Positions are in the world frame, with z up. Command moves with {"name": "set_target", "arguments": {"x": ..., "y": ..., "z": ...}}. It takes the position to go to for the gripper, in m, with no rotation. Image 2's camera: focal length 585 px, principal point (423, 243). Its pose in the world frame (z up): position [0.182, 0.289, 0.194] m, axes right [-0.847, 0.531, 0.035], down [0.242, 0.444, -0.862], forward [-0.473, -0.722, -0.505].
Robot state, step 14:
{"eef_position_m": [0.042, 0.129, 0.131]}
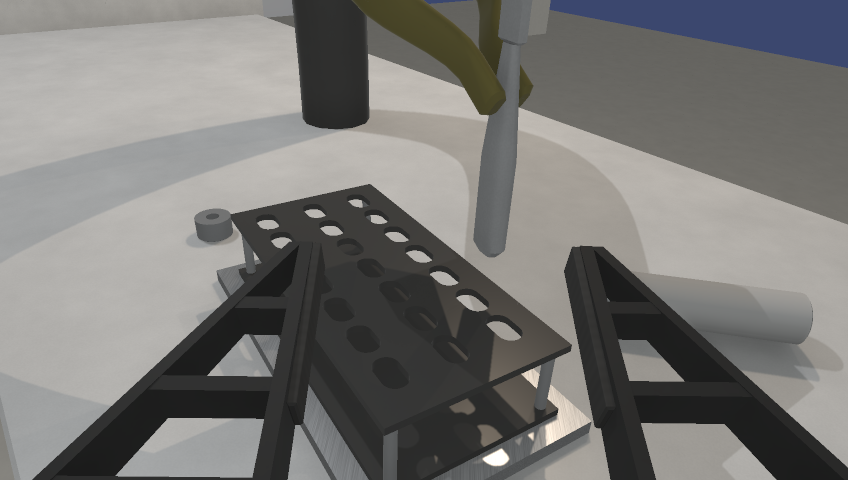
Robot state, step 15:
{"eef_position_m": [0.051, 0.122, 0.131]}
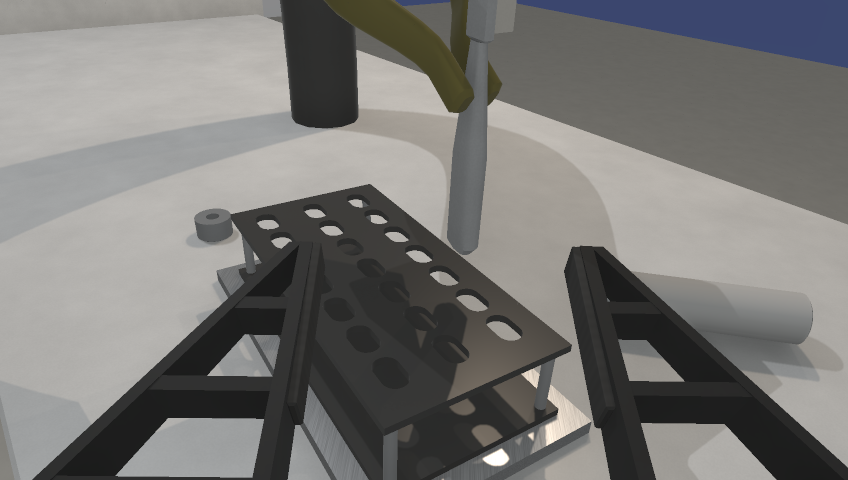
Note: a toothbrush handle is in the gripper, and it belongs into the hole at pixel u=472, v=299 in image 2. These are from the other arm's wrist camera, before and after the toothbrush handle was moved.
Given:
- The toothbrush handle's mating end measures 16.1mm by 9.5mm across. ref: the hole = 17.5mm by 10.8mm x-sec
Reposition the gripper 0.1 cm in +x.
{"name": "set_target", "arguments": {"x": 0.052, "y": 0.122, "z": 0.131}}
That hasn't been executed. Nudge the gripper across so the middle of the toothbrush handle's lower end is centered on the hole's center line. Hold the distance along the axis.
{"name": "set_target", "arguments": {"x": 0.051, "y": 0.132, "z": 0.131}}
